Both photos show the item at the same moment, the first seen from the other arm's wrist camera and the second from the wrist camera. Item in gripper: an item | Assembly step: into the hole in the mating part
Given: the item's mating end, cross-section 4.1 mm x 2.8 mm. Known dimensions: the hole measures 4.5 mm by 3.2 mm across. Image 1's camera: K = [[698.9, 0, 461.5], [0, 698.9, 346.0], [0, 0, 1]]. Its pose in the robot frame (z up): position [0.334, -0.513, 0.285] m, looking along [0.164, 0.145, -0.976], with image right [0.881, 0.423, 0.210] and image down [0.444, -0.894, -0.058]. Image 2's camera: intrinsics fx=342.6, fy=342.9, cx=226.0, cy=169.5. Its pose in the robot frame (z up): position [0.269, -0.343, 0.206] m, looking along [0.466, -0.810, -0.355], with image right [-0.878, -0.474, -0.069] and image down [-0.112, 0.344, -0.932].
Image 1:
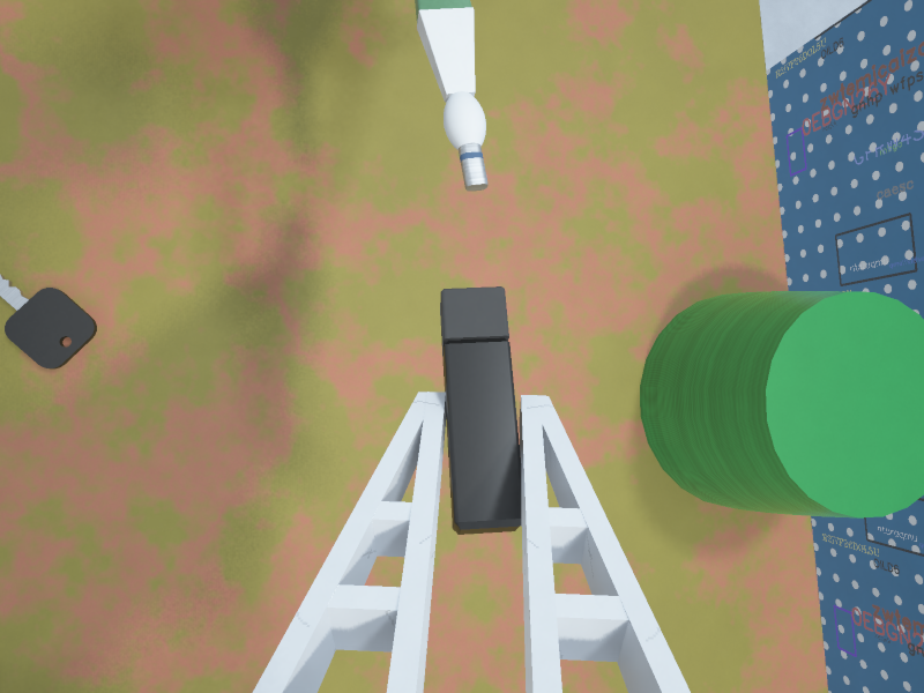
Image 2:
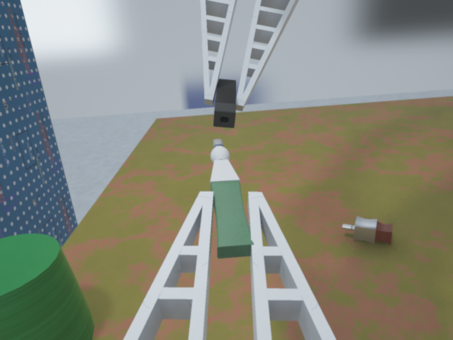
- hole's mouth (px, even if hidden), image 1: (471, 298)
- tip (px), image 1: (477, 187)
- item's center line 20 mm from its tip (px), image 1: (458, 89)
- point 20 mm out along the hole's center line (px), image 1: (463, 196)
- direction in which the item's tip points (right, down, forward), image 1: [0.17, 0.96, -0.22]
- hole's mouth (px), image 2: (224, 119)
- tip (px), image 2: (217, 141)
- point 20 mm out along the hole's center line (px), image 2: (223, 142)
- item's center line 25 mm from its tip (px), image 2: (222, 171)
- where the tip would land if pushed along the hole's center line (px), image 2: (219, 117)
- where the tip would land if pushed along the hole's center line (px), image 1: (485, 295)

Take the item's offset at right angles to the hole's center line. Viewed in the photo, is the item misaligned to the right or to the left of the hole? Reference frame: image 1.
Right

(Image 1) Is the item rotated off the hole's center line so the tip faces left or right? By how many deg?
6 degrees right

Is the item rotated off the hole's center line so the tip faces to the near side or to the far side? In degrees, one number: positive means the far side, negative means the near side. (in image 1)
8

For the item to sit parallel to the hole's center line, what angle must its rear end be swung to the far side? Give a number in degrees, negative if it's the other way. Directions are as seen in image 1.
8

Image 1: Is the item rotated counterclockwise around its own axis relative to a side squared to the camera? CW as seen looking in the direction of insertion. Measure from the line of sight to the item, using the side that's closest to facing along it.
yes

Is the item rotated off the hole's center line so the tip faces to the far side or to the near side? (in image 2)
far side

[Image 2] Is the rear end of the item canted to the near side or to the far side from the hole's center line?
near side
